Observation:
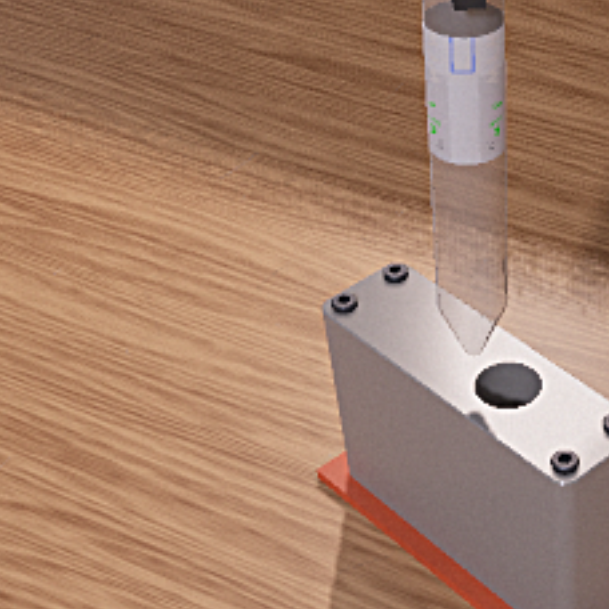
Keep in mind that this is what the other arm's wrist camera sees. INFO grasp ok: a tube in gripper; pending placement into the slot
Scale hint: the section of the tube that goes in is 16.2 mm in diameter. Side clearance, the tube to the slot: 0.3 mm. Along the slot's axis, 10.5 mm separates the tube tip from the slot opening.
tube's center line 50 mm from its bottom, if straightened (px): (461, 176)
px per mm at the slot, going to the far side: 2.8
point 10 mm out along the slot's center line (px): (506, 354)
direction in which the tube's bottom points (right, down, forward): [-0.02, 0.73, 0.68]
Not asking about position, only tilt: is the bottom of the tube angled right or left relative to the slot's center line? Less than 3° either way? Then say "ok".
ok
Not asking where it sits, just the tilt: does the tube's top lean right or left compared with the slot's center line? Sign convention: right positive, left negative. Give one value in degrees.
+2
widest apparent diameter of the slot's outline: 69 px
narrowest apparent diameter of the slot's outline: 47 px
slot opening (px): (508, 385)
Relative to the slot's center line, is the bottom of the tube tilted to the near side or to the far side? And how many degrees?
near side, 2°
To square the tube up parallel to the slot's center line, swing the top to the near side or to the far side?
near side
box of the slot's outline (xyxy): [473, 362, 542, 409]
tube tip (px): (473, 350)
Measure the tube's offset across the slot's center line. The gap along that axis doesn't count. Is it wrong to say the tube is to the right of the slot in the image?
Yes
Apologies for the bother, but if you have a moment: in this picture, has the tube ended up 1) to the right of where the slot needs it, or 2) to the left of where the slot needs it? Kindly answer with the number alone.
2
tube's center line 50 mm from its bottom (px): (468, 171)
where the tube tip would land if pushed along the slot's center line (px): (475, 382)
